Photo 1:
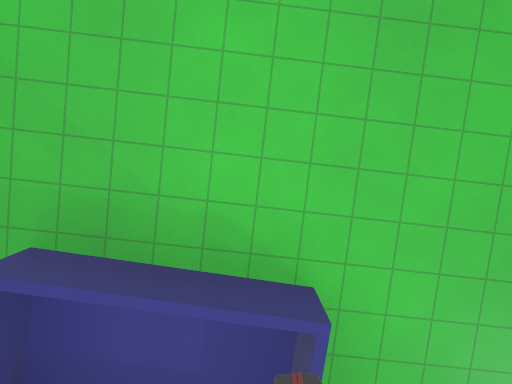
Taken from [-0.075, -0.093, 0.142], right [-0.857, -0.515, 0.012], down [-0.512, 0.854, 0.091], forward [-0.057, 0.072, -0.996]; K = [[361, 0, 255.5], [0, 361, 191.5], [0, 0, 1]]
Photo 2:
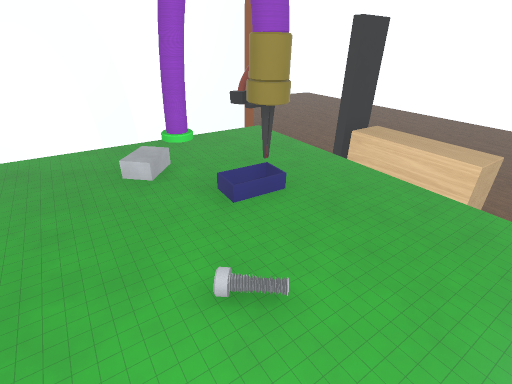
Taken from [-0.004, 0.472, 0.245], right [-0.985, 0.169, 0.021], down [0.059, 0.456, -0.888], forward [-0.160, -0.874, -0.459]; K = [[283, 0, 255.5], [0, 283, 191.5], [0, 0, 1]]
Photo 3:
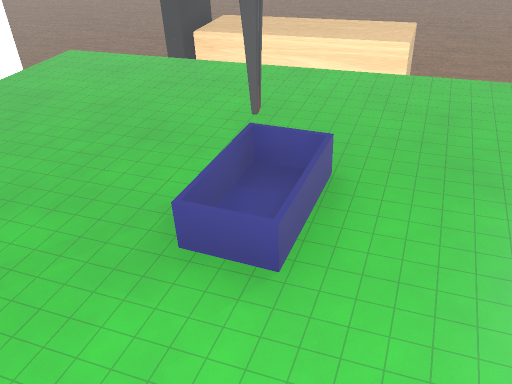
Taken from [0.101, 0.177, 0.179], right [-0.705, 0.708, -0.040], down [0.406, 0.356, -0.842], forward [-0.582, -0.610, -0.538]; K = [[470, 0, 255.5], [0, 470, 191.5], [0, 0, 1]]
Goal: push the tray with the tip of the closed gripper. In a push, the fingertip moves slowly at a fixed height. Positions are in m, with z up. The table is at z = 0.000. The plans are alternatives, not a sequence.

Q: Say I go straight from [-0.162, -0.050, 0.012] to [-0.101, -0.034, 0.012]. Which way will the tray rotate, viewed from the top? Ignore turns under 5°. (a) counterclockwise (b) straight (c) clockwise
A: a

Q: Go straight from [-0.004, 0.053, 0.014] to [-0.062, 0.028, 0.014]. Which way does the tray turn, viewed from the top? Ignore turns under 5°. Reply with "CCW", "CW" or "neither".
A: CCW
